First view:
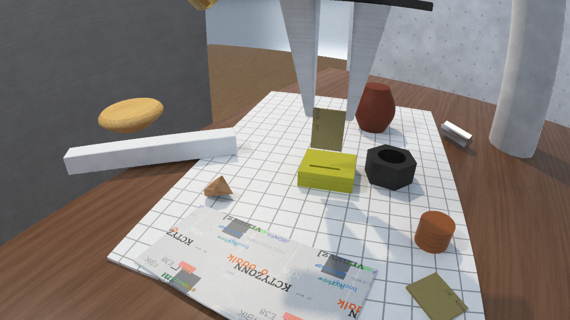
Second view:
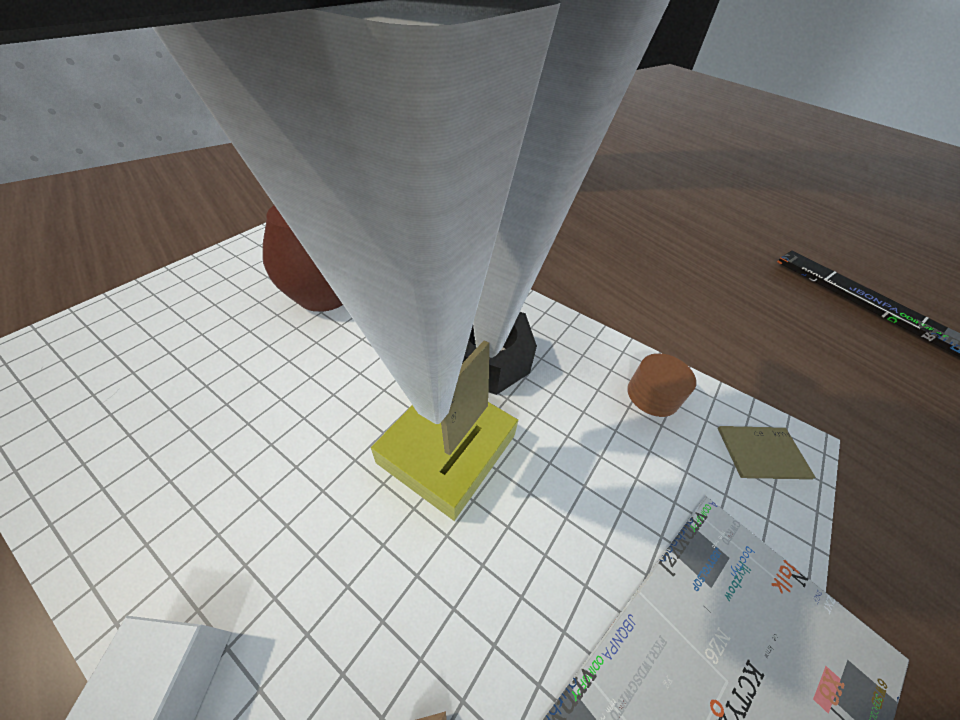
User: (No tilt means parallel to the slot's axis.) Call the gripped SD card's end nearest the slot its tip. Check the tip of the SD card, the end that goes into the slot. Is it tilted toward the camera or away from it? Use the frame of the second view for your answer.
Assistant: Toward the camera
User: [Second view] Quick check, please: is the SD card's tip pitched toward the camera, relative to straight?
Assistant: Yes
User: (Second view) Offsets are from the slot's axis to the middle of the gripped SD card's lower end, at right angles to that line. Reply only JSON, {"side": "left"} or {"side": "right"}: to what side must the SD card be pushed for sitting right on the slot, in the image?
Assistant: {"side": "left"}
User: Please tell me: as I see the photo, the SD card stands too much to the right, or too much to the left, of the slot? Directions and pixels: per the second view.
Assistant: Too much to the right
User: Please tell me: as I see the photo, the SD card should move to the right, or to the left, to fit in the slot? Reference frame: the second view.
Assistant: To the left
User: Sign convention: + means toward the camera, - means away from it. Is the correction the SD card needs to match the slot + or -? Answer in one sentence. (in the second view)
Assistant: The correction is -.
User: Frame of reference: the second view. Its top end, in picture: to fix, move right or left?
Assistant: right
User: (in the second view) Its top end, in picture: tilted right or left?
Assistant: left
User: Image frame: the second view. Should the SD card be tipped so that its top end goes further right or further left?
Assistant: right
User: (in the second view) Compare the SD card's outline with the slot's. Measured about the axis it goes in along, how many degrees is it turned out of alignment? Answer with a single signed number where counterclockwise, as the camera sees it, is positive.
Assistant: +2 degrees
